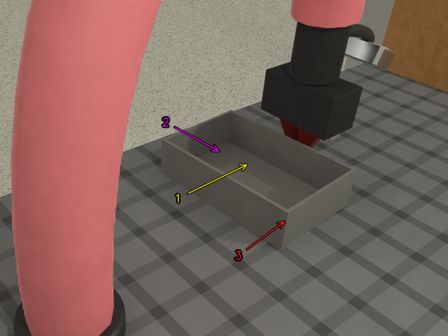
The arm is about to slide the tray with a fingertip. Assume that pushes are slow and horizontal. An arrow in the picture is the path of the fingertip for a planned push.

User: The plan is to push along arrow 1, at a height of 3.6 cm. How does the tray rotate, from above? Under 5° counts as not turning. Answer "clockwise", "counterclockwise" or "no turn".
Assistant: no turn
